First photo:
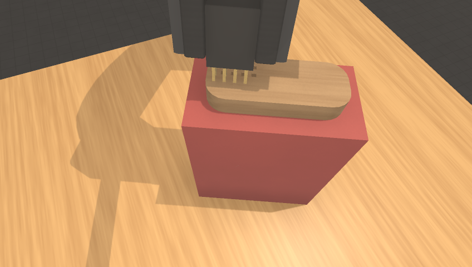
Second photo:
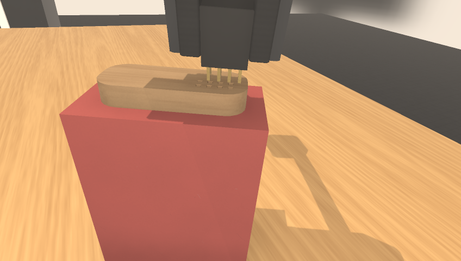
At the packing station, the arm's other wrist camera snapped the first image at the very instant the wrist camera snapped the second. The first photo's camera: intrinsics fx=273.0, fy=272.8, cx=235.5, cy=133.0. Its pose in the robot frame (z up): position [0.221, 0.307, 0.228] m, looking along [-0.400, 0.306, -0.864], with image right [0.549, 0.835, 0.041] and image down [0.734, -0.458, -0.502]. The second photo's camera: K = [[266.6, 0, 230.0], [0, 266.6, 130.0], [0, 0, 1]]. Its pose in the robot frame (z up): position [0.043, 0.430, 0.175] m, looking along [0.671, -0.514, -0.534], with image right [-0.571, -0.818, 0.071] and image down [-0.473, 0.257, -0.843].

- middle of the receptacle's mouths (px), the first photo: (238, 69)
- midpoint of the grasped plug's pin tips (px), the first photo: (229, 78)
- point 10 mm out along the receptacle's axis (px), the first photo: (239, 55)
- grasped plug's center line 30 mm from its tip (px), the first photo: (232, 17)
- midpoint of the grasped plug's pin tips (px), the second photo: (224, 78)
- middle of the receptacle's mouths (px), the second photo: (214, 84)
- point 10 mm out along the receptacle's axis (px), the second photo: (215, 64)
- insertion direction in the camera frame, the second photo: [-0.07, 0.84, 0.53]
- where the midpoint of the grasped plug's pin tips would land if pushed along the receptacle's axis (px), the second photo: (224, 79)
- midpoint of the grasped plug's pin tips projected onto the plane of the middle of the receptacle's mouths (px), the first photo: (229, 79)

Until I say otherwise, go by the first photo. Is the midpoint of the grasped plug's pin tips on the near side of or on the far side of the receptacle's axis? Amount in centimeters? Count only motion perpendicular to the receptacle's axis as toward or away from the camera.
near side, 0.69 cm

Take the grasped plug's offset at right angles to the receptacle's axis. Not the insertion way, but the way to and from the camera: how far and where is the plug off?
6.9 mm too close to the camera

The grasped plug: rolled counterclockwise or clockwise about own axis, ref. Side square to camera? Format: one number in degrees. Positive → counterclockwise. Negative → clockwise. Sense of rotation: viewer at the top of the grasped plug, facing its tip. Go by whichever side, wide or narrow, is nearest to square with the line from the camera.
-2.9

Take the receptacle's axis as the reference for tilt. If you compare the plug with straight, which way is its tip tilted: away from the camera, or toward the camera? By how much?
Toward the camera, 13.7 degrees

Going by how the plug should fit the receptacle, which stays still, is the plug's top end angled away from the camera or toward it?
The top end is angled 13.7 degrees away from the camera.
